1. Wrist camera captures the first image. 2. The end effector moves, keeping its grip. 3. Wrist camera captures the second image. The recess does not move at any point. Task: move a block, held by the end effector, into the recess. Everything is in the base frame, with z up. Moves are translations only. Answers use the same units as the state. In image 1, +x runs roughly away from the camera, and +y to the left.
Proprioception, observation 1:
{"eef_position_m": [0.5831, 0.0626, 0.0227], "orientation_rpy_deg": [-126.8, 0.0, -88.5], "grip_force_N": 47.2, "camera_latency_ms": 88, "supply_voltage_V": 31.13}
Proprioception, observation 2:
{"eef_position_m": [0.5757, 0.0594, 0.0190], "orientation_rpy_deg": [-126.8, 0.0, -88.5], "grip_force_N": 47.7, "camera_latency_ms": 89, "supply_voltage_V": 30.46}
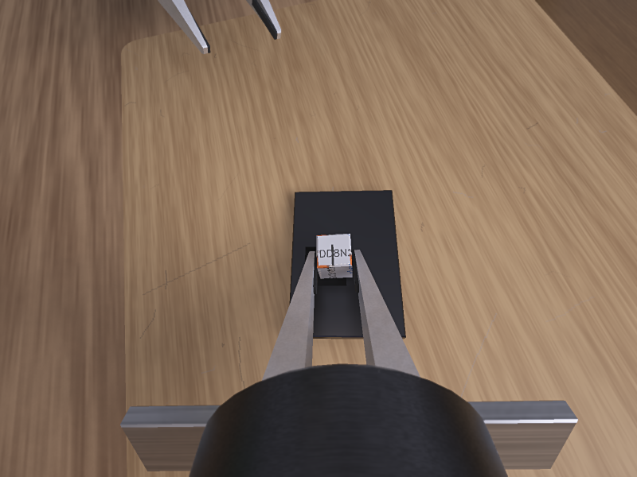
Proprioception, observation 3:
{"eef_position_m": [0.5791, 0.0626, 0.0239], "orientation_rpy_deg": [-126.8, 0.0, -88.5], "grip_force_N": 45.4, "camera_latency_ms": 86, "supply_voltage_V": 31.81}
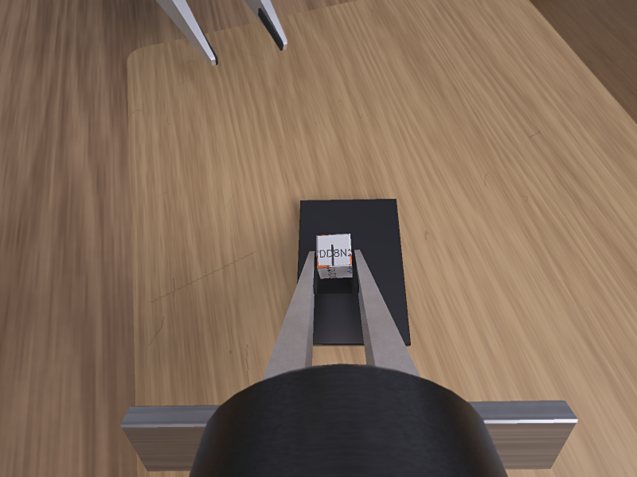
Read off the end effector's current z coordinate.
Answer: 0.0239 m
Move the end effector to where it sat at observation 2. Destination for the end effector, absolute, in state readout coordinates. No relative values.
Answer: [0.5757, 0.0594, 0.0190]
